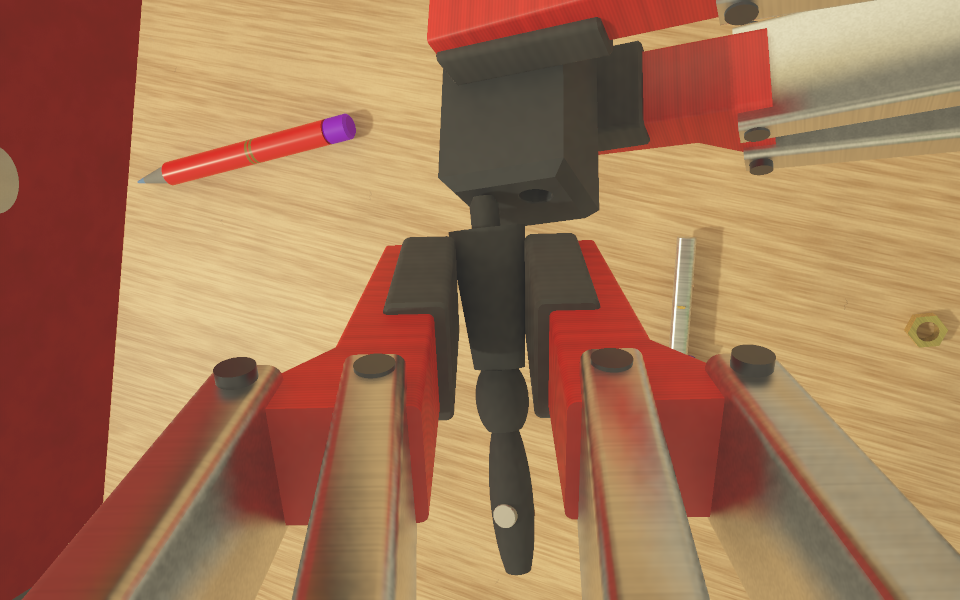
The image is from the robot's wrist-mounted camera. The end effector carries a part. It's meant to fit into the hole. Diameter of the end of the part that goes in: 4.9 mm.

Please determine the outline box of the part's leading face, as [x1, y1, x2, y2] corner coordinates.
[473, 194, 492, 197]
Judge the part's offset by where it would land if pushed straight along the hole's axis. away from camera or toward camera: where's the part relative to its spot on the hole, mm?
toward camera, 1.5 mm
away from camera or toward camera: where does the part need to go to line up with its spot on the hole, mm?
away from camera, 1.5 mm
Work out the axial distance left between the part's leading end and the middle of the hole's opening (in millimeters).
0.7
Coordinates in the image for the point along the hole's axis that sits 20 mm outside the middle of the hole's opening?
[534, 310]
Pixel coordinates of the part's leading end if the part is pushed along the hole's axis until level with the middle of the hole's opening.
[483, 192]
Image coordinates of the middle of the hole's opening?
[535, 196]
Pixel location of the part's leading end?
[483, 196]
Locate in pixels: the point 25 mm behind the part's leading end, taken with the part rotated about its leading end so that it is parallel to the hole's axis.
[479, 342]
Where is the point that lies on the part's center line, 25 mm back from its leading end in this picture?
[497, 344]
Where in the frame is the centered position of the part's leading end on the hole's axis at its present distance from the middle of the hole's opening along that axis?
[535, 200]
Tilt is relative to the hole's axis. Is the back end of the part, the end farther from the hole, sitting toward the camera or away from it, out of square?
Away from it
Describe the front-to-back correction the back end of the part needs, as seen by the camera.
Leaning toward the camera
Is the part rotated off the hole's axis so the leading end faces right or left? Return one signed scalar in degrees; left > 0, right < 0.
6
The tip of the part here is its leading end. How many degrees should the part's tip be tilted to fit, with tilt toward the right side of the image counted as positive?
6°
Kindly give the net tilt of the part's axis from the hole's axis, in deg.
20
